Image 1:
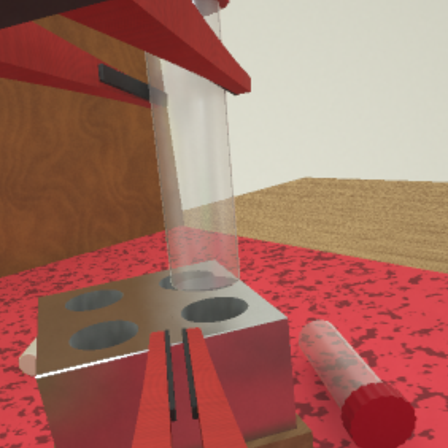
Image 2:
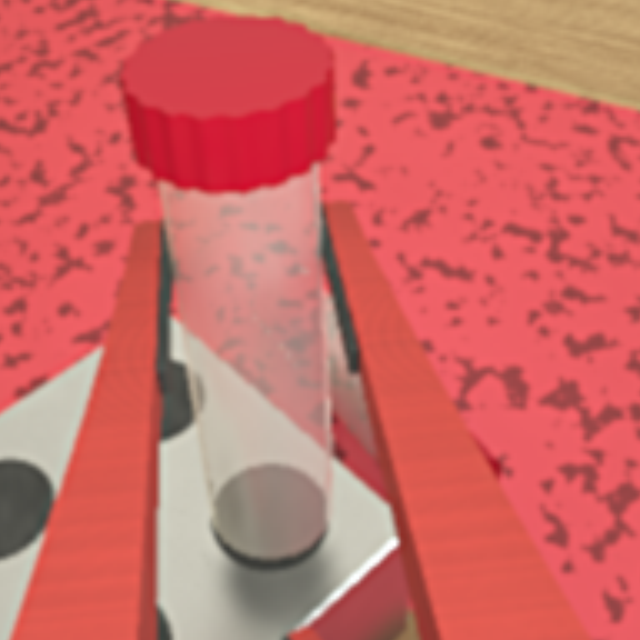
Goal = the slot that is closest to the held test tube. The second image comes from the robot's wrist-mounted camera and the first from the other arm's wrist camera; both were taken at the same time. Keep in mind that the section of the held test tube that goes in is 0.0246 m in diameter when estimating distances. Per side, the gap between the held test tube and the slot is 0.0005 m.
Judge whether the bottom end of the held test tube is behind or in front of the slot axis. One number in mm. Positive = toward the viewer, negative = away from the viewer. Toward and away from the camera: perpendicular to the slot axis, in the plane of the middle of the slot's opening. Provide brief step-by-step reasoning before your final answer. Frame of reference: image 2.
Image 2: tip at (272, 507), slot at (270, 515)
Image 1: tip at (205, 283), slot at (214, 309)
Let g be the gap along the axis, d the offset away from image 2's camera, and s the offset to the right in image 2
s ≈ 0.6 mm
In image 2 it looks 1.3 mm out along the axis: 0.52 g + 0.85 d = 1.3
In image 1 it looks 9.4 mm out along the axis: 0.93 g + 0.33 d - 0.14 s = 9.4
Solving: g = 12.3 mm, d = -6.0 mm
So: 6.0

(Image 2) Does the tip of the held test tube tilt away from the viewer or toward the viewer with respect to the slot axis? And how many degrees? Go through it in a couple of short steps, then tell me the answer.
If it were straight, the held test tube would be seen about 32° from end-on
It's seen about 38° from end-on
Its upper end leans 38 - 32 = 6° away from the viewer, so its tip points toward the viewer
So: toward, 6°

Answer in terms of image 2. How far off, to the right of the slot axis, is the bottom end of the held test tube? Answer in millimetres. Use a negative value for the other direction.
0.6
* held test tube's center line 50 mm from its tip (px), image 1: (191, 136)
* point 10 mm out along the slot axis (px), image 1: (210, 284)
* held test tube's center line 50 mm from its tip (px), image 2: (253, 321)
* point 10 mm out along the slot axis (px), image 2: (267, 488)
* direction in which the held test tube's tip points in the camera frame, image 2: [0.08, 0.81, 0.58]
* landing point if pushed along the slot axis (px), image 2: (275, 540)
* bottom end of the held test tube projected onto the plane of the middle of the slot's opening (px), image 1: (210, 315)

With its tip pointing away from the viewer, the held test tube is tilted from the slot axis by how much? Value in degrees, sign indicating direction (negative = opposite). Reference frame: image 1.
-5

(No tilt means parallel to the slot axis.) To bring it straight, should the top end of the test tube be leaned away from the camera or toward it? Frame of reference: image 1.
Lean it 5 degrees toward the camera.
